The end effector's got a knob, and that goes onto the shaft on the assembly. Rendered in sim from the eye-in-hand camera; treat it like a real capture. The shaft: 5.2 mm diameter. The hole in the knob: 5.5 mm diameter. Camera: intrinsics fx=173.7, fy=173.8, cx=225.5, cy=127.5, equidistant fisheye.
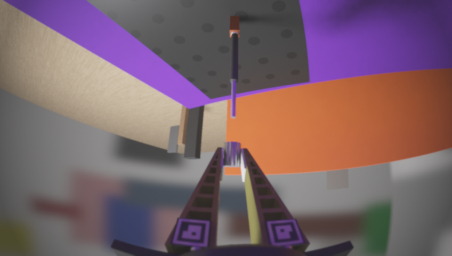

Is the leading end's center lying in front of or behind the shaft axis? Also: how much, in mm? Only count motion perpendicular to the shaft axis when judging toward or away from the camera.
Hard to tell from this view: somewhere between 2.0 mm in front and 10.0 mm behind. A closer look or another angle would help.
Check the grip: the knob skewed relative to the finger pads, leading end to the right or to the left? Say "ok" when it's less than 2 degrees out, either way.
ok
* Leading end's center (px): [232, 143]
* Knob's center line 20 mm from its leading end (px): [231, 163]
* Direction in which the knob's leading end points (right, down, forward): [0.04, -0.95, 0.31]
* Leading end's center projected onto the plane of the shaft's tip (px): [233, 117]
